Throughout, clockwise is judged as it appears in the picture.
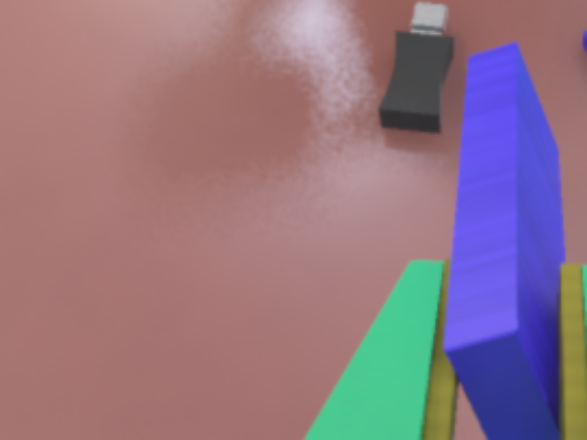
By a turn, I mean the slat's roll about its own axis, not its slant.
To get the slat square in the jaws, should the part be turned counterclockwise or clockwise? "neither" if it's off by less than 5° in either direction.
Clockwise
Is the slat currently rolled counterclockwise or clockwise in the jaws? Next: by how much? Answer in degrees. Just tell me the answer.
Counterclockwise, 21°
